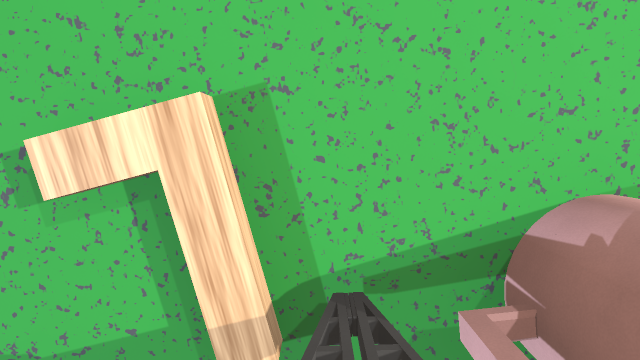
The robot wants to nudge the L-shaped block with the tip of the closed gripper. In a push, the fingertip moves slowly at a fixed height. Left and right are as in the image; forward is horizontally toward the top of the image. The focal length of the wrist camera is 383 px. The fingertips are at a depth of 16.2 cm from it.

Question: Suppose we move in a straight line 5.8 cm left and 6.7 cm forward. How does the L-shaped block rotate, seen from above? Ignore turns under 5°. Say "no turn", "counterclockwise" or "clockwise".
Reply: counterclockwise
